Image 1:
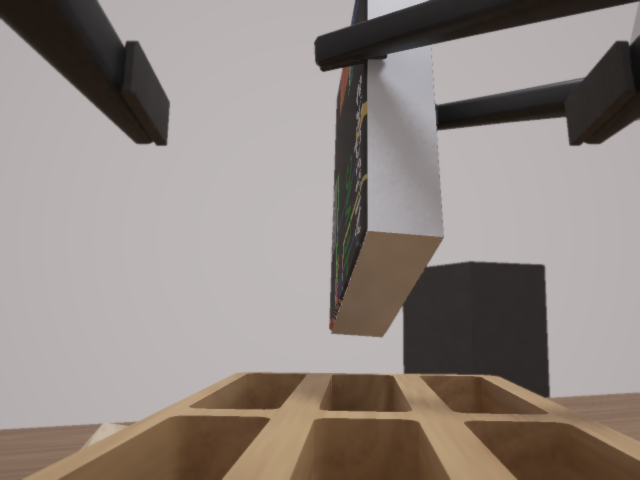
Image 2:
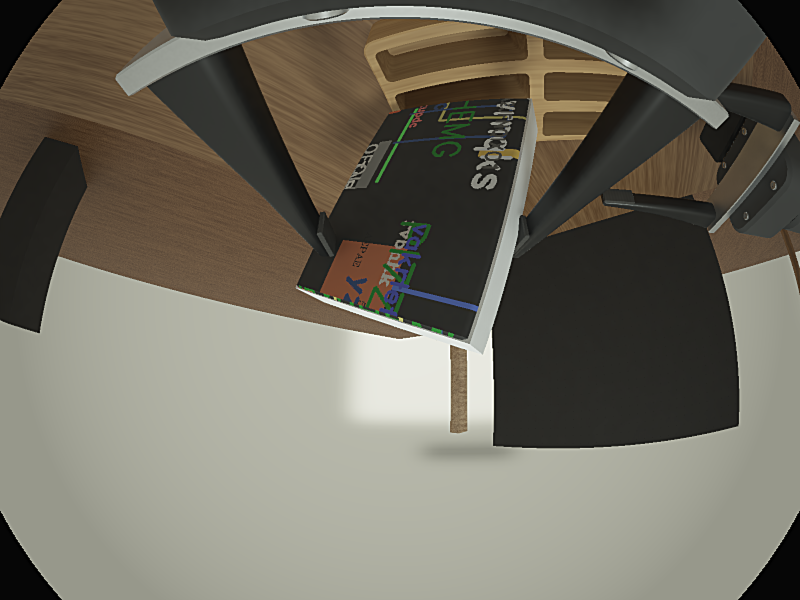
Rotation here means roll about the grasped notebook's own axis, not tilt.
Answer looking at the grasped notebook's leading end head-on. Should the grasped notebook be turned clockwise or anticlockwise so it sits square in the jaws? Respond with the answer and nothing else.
Anticlockwise
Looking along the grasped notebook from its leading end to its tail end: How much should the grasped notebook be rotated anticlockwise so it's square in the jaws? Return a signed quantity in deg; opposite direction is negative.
+29
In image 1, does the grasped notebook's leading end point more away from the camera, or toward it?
Toward
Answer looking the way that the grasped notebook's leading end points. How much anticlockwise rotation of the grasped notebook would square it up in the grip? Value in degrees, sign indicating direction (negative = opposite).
-29
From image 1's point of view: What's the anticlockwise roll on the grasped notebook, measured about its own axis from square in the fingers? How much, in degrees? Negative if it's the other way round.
-29
